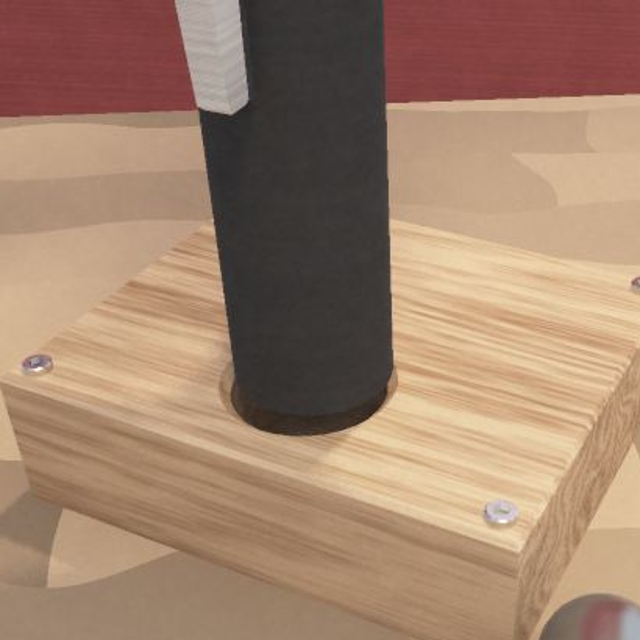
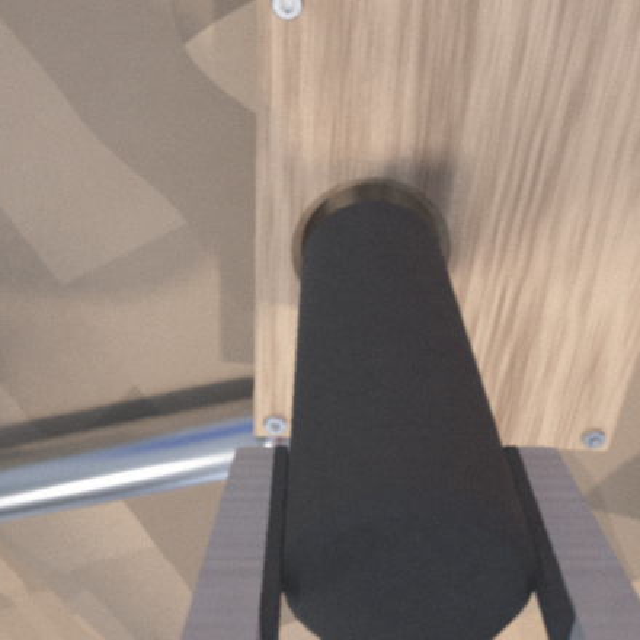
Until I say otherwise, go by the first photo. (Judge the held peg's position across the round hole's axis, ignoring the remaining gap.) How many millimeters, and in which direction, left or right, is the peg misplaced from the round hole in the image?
1.3 mm, right

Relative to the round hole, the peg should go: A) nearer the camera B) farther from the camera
B

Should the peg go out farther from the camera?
Yes
